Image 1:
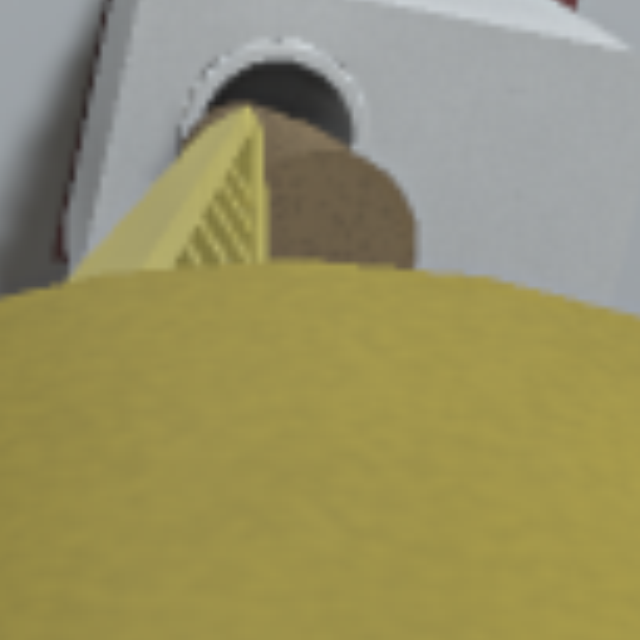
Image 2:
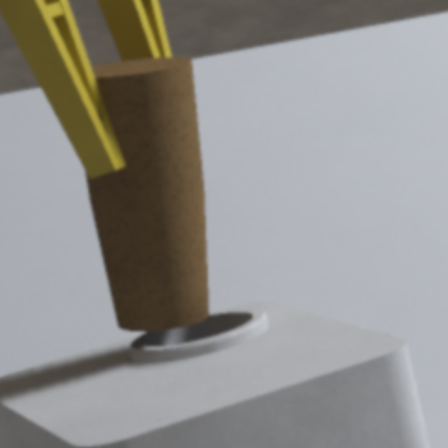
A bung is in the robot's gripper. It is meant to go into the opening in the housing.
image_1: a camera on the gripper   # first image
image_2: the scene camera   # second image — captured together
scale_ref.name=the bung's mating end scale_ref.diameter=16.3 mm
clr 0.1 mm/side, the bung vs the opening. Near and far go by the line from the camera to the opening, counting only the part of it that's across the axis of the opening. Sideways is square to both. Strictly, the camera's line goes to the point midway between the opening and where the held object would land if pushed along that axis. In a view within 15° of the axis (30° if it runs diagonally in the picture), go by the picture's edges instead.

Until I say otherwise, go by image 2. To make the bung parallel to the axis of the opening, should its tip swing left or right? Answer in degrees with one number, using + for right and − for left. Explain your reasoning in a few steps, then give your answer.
Tip at [163, 319]
30 mm back along its center line: [136, 114]
If it were straight, that would be at [115, 116]
The difference has a component of 21.9 px right
At about 7.15 px/mm, that's 21.9 / 7.15 = 3.1 mm
Its back end leans asin(3.1 / 30) = 6° that way, so its tip points left
So: 6
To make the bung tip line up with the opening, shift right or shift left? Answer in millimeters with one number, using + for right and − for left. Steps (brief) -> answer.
Tip at [163, 319], opening at [196, 329]
Gap along the axis ≈ 2.0 mm
Pushed straight in, it lands at [166, 332]
Its miss has a component of 30.1 px left
Scale that way ≈ 7.03 px/mm
Offset = 30.1 / 7.03 = 4.3 mm
So: 4.3
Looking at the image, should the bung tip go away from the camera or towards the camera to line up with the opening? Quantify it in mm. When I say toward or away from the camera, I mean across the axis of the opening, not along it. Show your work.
Image 2: tip at [163, 319], opening at [196, 329]
Image 1: tip at [238, 166], opening at [276, 136]
Let g be the gap along the axis, d the offset away from image 2's camera, and s the offset to the right in image 2
s ≈ -4.3 mm
In image 2 it looks 2.5 mm out along the axis: 0.98 g + 0.2 d = 2.5
In image 1 it looks 1.0 mm out along the axis: 0.28 g - 0.78 d - 0.56 s = 1.0
Solving: g = 2.0 mm, d = 2.5 mm
So: towards, 2.5 mm
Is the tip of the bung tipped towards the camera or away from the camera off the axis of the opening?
away
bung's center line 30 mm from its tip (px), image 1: [303, 231]
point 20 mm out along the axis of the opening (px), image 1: [302, 188]
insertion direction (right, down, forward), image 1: [-0.13, -0.16, 0.98]
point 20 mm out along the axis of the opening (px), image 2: [164, 194]
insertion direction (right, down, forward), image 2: [0.21, 0.96, 0.16]
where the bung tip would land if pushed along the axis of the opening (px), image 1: [236, 161]
